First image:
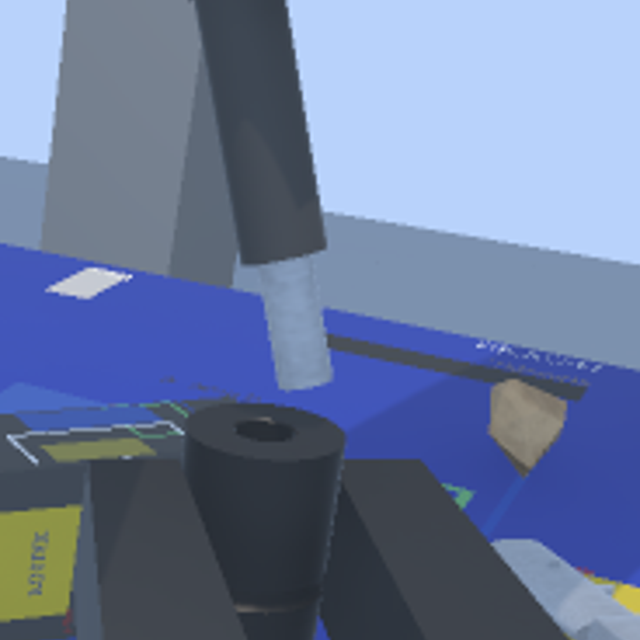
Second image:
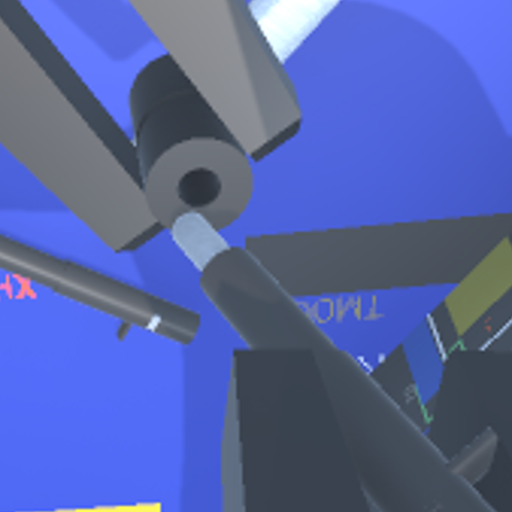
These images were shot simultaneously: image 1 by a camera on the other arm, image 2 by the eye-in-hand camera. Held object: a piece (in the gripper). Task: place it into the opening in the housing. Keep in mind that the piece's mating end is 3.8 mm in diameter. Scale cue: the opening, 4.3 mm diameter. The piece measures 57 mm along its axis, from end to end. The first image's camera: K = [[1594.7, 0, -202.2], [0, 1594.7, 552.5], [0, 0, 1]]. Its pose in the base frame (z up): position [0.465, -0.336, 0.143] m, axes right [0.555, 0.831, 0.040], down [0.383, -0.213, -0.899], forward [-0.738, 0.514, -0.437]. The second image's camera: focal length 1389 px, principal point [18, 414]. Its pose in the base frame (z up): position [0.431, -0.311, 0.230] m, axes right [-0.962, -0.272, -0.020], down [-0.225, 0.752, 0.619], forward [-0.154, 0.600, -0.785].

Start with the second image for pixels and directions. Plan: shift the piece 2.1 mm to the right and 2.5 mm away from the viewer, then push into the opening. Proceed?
No. That move goes the wrong way. Swing the piece's tail end 18° to the left and 7° toward the viewer, pivoting on its tip. Move the piece 2.1 mm to the right and 2.5 mm toward the viewer. Then slide it straight in.
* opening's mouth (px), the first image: [264, 430]
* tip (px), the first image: [305, 384]
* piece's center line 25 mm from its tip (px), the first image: [244, 28]
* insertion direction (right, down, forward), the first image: [0.00, 0.90, 0.44]
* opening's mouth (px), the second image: [199, 188]
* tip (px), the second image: [187, 227]
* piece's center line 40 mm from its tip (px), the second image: [396, 467]
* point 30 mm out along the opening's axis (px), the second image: [240, 350]
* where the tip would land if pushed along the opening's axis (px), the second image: [184, 213]
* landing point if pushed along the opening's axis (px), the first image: [300, 422]
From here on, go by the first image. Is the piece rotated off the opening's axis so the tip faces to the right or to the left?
right
